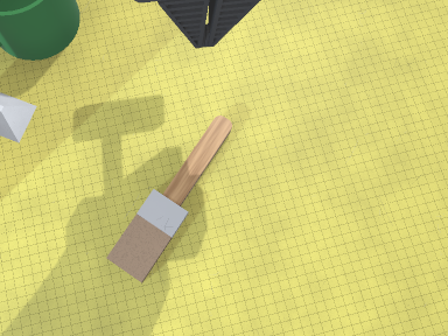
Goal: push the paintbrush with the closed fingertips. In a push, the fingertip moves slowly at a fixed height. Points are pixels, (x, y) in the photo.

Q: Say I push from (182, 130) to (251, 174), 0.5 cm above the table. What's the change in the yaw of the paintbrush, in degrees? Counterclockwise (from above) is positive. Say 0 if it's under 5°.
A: -34

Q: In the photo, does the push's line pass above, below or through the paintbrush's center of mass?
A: Above it

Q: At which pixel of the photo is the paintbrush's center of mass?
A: (170, 203)

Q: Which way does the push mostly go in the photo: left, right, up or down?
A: right
